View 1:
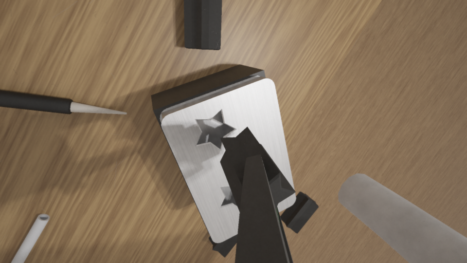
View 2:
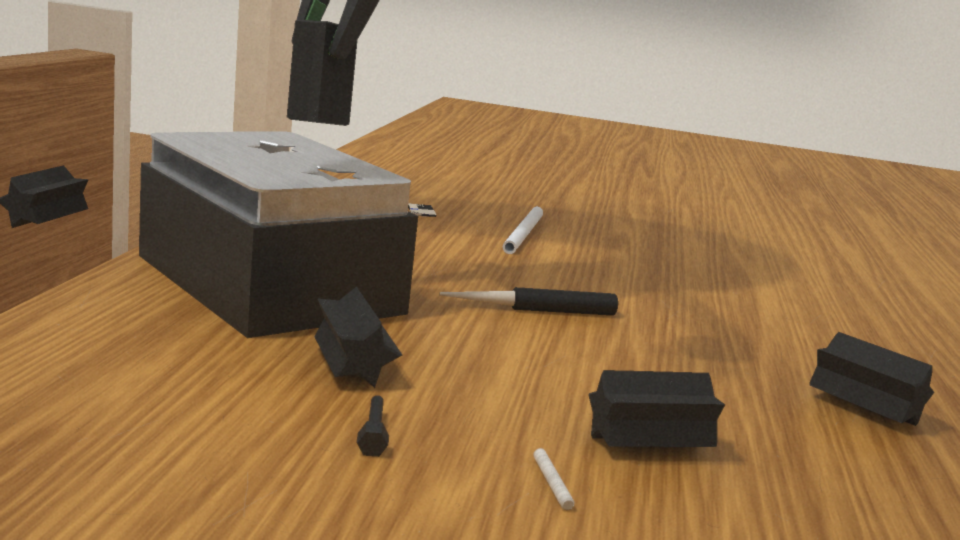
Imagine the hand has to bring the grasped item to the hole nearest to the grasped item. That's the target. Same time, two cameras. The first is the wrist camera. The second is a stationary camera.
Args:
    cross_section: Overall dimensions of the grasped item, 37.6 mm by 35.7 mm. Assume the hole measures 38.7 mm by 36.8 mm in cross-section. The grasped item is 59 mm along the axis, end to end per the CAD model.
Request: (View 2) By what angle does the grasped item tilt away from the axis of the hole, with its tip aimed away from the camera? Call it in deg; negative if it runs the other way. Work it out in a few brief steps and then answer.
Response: If it were straight, the grasped item would be seen about 80° from end-on
It's seen about 90° from end-on
Its rear end leans 90 - 80 = 10° farther from the camera, so its tip points closer to the camera
=> -10
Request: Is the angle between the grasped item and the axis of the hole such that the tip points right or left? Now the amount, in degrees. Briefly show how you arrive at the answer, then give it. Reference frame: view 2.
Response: Tip at (318, 122)
50 mm back along its center line: (325, 39)
If it were straight, that would be at (324, 39)
The difference has a component of 1.4 px right
At about 1.7 px/mm, that's 1.4 / 1.7 = 0.8 mm
Its rear end leans asin(0.8 / 50) = 1° that way, so its tip points left
=> Left, 1°
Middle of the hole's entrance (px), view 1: (214, 131)
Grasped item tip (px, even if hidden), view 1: (238, 146)
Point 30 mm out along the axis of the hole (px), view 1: (224, 144)
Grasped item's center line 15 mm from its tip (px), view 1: (244, 157)
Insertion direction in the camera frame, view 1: [-0.35, -0.34, 0.88]
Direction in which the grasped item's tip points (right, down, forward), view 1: [-0.29, -0.48, 0.83]
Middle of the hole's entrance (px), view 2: (335, 173)
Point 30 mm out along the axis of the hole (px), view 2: (338, 125)
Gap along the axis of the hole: 30.4 mm
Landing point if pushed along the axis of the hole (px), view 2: (314, 171)
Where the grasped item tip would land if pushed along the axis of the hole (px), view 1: (226, 133)
